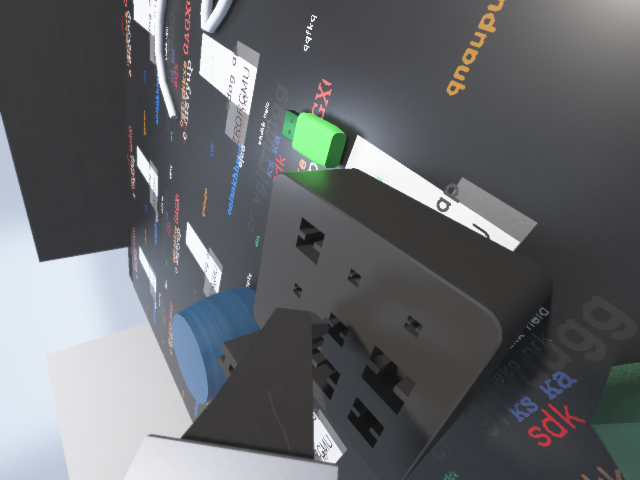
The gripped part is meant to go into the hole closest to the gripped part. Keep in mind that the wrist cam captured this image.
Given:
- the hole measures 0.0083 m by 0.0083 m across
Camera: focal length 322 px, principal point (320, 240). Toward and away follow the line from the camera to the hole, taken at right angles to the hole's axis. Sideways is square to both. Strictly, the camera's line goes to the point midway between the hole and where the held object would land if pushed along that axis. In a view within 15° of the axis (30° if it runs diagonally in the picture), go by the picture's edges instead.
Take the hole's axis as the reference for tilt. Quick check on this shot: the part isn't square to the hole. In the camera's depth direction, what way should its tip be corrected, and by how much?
Toward the camera, 7°
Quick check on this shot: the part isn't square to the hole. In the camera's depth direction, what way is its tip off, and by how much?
Away from the camera, 7°
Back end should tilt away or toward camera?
away
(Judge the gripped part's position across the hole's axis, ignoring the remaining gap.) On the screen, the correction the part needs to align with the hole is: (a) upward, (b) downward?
(b) downward
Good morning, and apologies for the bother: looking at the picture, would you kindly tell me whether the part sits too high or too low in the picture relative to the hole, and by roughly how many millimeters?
Too high, by 3 mm
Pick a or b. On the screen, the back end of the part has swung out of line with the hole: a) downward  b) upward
b
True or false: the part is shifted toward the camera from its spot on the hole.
False
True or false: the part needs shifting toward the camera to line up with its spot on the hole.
True
